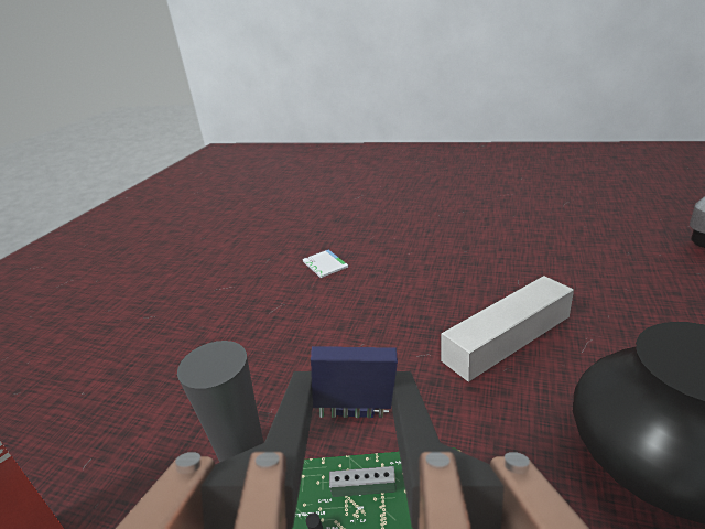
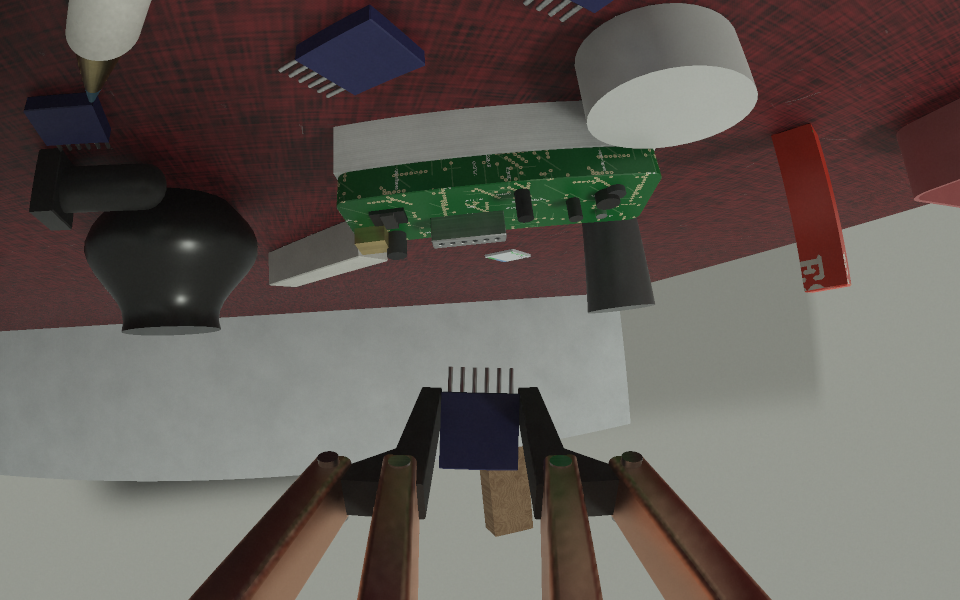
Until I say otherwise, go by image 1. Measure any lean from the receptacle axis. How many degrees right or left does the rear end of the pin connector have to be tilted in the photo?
7° left.
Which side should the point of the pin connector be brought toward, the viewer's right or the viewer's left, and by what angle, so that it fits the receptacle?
The viewer's right, 7°
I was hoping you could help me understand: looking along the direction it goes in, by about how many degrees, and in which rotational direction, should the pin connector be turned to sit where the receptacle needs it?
2° counterclockwise
